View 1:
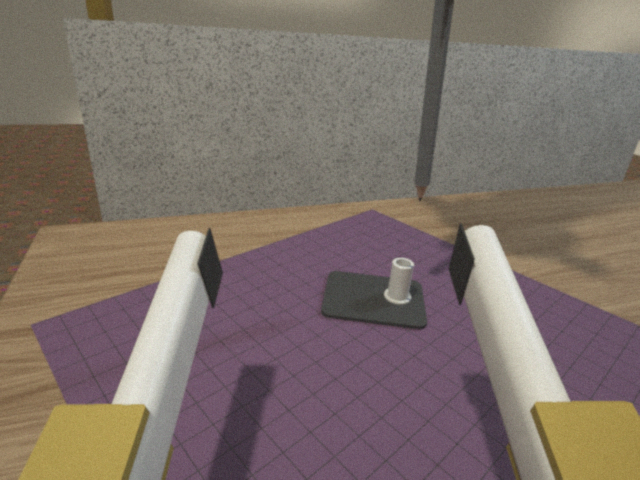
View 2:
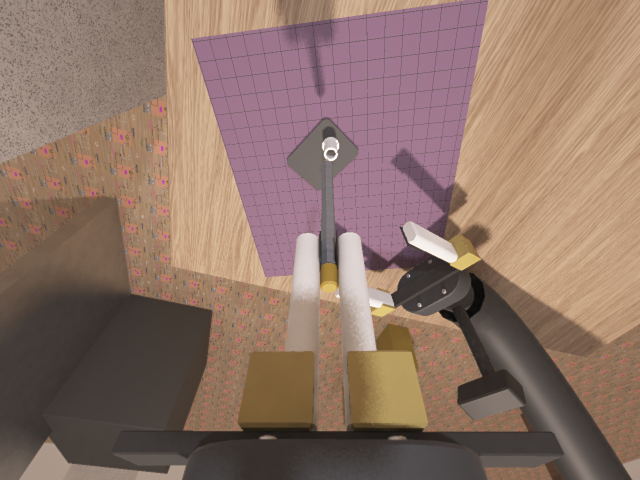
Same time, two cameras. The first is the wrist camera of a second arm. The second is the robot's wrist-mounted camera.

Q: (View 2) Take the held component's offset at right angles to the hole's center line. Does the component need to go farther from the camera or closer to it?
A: Farther from the camera, by 10 mm.

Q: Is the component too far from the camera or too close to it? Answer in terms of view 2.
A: Too close to the camera, by 10 mm.

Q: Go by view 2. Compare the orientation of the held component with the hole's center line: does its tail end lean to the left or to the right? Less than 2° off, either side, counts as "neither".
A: neither

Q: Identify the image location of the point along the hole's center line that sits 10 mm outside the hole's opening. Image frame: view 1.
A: (405, 248)

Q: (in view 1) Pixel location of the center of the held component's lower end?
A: (419, 201)

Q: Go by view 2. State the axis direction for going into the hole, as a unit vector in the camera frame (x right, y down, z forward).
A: [0.02, -0.60, 0.80]

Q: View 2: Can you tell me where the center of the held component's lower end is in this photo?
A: (327, 158)

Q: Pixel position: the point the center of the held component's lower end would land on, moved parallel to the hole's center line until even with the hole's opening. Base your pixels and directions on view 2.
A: (327, 143)

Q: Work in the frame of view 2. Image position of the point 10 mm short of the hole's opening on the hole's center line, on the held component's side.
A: (331, 158)

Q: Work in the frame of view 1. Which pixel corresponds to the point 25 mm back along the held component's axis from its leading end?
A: (424, 161)

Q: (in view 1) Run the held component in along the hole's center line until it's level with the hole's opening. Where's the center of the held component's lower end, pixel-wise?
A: (409, 256)

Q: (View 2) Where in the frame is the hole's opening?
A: (330, 154)

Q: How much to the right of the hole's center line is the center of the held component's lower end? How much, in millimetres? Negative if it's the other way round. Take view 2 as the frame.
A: -4

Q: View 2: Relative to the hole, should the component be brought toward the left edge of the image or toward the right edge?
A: It should be brought toward the right edge.

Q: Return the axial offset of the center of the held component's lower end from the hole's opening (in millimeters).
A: 38 mm

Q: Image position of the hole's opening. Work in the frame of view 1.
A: (403, 262)

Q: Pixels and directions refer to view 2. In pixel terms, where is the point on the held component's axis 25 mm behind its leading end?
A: (327, 173)

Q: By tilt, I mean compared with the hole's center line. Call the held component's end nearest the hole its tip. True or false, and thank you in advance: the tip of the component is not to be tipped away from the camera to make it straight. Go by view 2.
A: False
